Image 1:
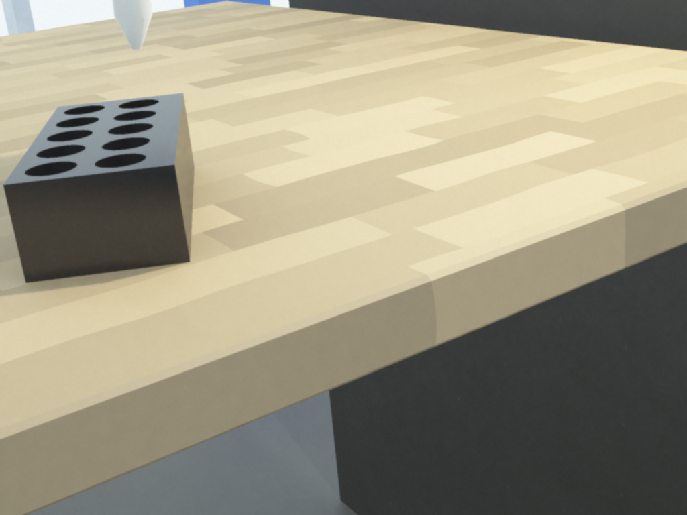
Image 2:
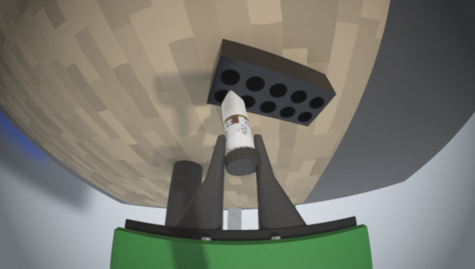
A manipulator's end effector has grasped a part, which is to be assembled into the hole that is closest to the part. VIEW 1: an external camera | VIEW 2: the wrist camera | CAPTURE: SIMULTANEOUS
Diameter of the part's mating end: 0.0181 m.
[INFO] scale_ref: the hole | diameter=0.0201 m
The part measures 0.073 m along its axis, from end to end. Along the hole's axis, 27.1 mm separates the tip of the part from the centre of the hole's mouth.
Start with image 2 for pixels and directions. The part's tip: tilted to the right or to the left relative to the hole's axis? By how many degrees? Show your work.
Tip at (230, 92)
50 mm back along its center line: (238, 138)
If it were straight, that would be at (229, 140)
The difference has a component of 9.4 px to the right
At about 1.46 px/mm, that's 9.4 / 1.46 = 6.4 mm
Its back end leans asin(6.4 / 50) = 7° that way, so its tip points to the left
So: 7 degrees left
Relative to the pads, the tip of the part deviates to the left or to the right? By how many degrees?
8 degrees left
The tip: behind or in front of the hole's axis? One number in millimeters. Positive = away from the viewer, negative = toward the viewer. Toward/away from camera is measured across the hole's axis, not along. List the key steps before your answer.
Image 2: tip at (230, 92), hole at (230, 77)
Image 1: tip at (136, 48), hole at (138, 103)
Let g be the gap along the axis, d the offset away from image 2's camera, and s the offset to the right in image 2
s ≈ 1.1 mm
In image 2 it looks 13.2 mm out along the axis: 0.58 g + 0.81 d = 13.2
In image 1 it looks 26.5 mm out along the axis: 0.98 g - 0.03 d - 0.19 s = 26.5
Solving: g = 27.2 mm, d = -3.1 mm
So: -3.1
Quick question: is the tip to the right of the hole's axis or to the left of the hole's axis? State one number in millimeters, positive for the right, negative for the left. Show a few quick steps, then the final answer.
Tip at (230, 92), hole at (230, 77)
Gap along the axis ≈ 27.1 mm
Pushed straight in, it lands at (231, 75)
Its miss has a component of 1.2 px to the right
Scale that way ≈ 1.02 px/mm
Offset = 1.2 / 1.02 = 1.2 mm
So: 1.2
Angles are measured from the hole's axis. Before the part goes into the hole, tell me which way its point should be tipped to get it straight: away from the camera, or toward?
Toward
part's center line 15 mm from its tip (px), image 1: (133, 17)
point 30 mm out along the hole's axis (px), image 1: (128, 43)
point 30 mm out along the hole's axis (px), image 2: (229, 97)
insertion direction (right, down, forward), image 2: [-0.01, -0.80, 0.60]
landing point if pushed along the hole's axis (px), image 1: (145, 103)
